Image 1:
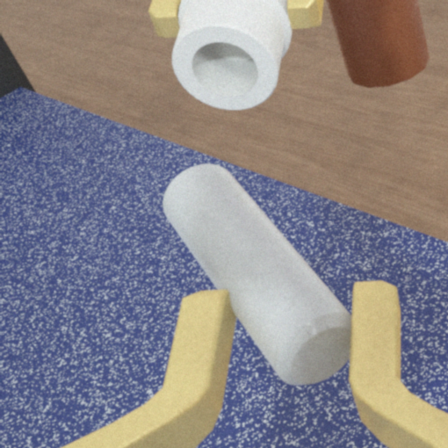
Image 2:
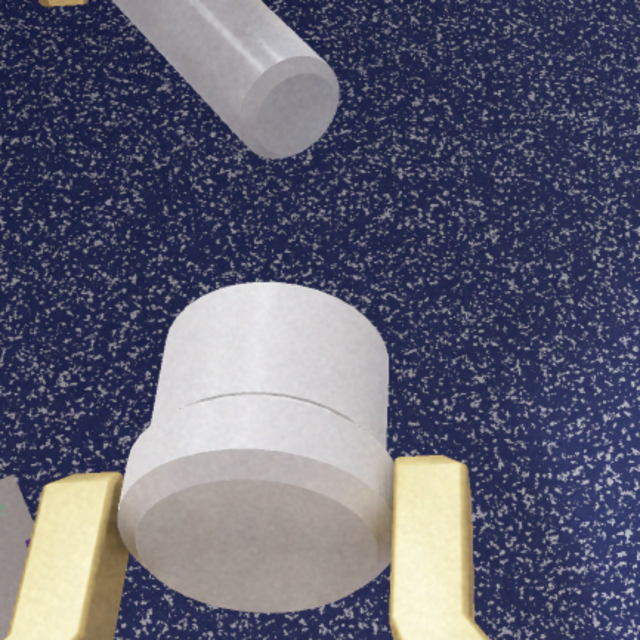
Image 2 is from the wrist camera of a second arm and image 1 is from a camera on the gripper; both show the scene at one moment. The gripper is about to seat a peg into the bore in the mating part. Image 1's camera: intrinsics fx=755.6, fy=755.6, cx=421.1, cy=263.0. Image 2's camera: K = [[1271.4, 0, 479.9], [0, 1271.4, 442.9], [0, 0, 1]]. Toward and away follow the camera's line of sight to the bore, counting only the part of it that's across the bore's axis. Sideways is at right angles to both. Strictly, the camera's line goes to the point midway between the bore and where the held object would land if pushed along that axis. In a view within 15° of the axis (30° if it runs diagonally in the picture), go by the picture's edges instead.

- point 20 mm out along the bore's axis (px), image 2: (292, 230)
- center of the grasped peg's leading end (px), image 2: (296, 114)
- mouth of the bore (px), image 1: (225, 70)
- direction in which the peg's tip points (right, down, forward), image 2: [0.58, 0.65, -0.49]
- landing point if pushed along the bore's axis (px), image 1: (227, 65)
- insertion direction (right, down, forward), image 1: [-0.02, -0.77, 0.64]
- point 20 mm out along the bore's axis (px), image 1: (211, 128)
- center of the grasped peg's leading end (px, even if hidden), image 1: (197, 193)
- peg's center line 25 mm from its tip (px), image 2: (201, 18)
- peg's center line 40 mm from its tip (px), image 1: (298, 323)
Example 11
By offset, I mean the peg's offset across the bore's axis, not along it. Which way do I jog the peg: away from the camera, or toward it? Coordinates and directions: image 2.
away
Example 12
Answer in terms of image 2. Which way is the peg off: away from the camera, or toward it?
toward
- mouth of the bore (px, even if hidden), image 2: (278, 358)
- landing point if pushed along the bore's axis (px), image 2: (269, 352)
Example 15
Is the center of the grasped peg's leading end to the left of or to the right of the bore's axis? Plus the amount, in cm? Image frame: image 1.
0.0 cm
